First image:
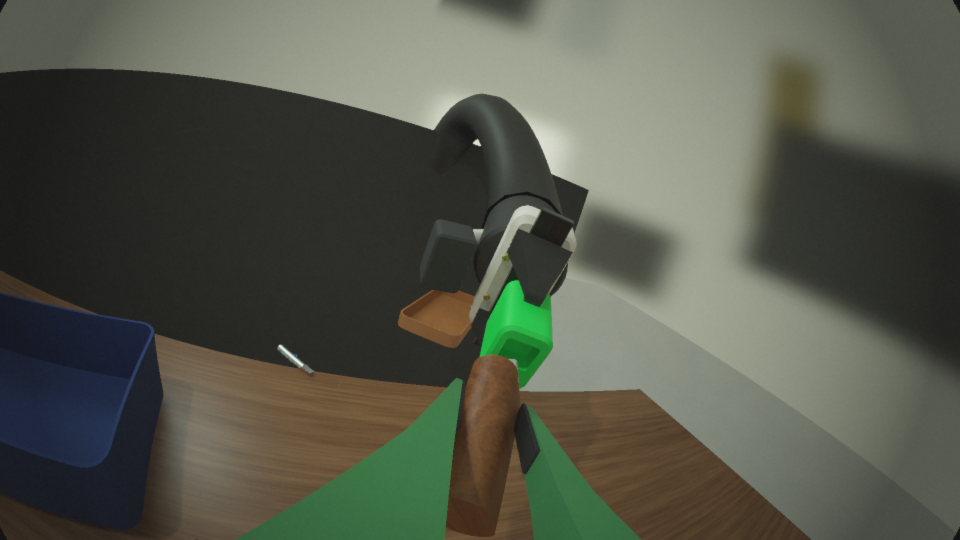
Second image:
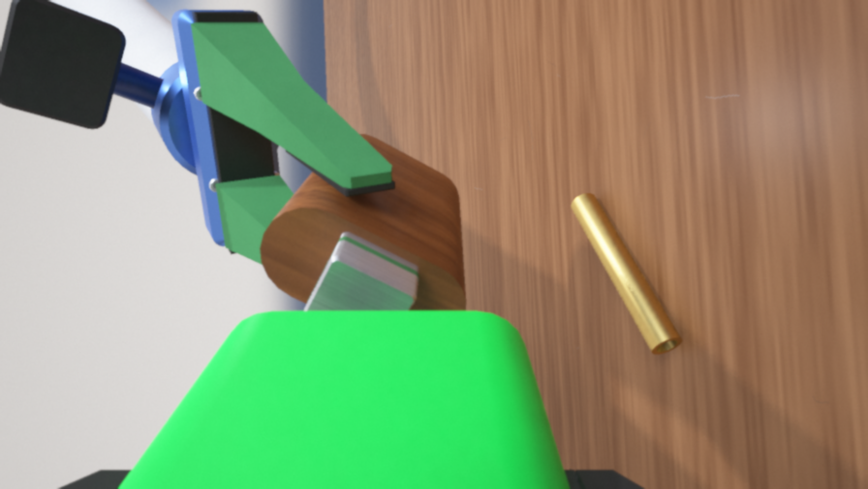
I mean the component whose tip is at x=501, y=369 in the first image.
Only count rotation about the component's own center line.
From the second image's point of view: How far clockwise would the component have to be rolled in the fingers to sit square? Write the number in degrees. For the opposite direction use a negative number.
-28
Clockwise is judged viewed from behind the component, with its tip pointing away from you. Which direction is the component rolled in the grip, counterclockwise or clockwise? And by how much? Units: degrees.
Counterclockwise, 28 degrees
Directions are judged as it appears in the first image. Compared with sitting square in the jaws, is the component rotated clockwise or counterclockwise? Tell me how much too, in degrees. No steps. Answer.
Counterclockwise, 28 degrees
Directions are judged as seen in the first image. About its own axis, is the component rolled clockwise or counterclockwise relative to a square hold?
Counterclockwise
